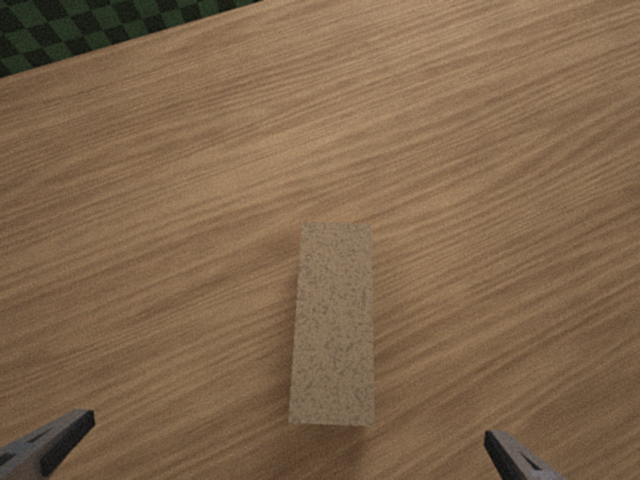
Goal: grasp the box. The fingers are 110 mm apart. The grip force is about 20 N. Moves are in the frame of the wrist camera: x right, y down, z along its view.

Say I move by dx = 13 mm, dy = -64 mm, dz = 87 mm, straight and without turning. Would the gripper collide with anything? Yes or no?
No

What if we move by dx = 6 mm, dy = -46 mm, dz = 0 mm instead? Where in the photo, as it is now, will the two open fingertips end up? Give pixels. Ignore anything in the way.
[116, 256] and [505, 271]

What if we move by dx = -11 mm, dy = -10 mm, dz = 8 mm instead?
[78, 372] and [435, 389]

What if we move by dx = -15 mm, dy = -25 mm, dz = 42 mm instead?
[127, 301] and [397, 313]

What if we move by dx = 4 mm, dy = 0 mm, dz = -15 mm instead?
[70, 449] and [531, 474]

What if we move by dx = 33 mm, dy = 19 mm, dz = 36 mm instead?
[239, 418] and [524, 433]

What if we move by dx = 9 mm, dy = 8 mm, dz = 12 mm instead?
[147, 422] and [494, 440]

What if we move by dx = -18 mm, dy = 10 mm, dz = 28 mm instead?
[95, 404] and [395, 419]
